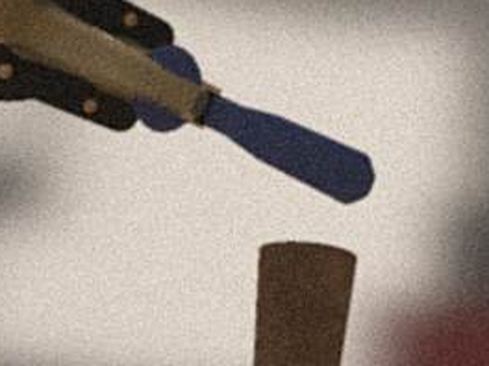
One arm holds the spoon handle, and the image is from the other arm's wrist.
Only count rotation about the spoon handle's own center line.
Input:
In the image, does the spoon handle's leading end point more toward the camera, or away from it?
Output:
Toward
